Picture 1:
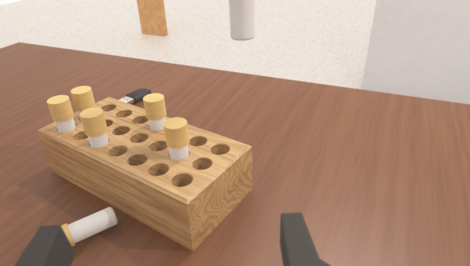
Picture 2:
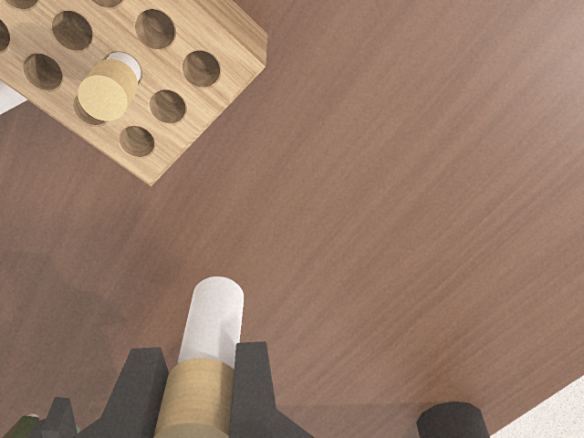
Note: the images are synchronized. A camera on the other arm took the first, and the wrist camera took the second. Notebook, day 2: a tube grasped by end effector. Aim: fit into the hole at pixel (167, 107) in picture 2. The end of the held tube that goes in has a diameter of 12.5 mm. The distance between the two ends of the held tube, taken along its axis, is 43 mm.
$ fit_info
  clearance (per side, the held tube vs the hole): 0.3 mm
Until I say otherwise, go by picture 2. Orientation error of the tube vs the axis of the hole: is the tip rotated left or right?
right
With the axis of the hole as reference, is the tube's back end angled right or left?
left
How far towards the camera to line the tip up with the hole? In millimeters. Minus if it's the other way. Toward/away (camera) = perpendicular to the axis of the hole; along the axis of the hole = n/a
4.3
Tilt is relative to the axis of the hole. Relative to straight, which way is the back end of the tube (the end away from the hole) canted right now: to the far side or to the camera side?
Camera side
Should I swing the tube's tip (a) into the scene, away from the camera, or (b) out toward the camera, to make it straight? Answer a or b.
b
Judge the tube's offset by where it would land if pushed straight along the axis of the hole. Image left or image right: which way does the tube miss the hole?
Image right
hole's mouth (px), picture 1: x=201, y=163
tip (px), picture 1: x=243, y=37
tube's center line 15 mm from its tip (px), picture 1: x=242, y=6
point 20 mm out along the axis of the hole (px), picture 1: x=199, y=136
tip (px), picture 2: x=219, y=293
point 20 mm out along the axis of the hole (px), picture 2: x=156, y=132
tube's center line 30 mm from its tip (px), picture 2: x=203, y=391
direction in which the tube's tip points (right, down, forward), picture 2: [-0.01, -0.54, 0.84]
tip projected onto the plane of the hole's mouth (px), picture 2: x=239, y=140
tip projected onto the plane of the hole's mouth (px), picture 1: x=245, y=170
